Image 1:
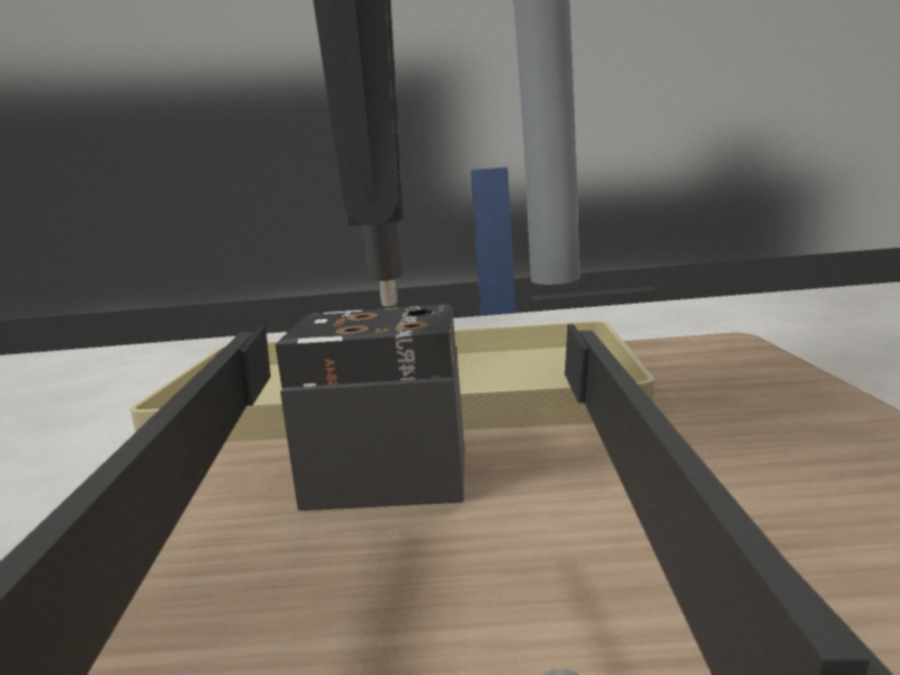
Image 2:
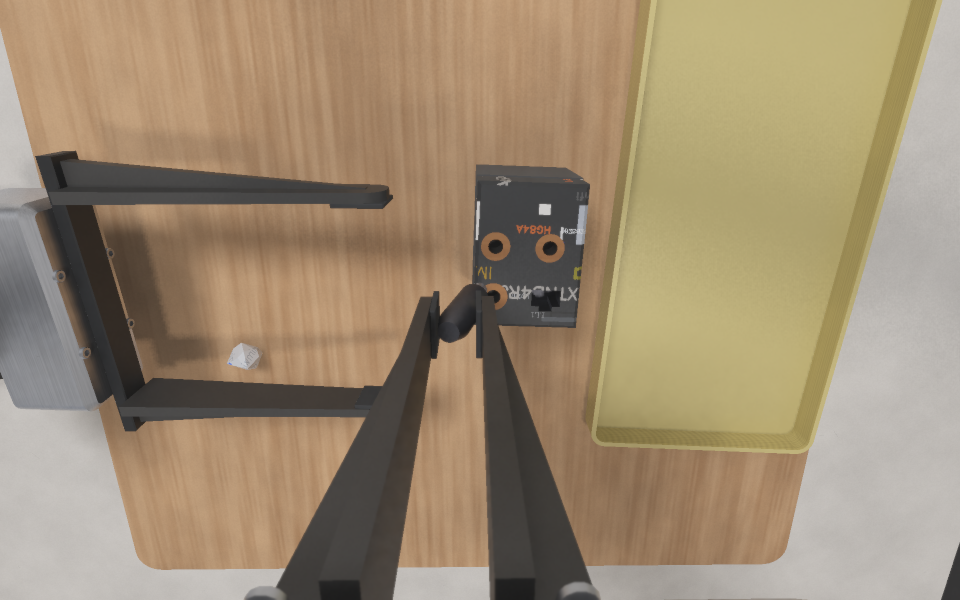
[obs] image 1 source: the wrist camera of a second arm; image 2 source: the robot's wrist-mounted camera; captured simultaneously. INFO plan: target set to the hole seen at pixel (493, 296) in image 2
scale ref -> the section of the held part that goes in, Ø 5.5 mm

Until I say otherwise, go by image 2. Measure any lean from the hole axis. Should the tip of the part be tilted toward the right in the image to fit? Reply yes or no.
no

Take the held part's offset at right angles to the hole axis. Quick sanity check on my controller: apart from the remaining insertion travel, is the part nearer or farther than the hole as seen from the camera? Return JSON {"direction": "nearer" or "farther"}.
{"direction": "nearer"}

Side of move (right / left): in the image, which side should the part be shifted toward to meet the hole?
Right

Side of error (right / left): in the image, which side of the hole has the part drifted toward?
Left
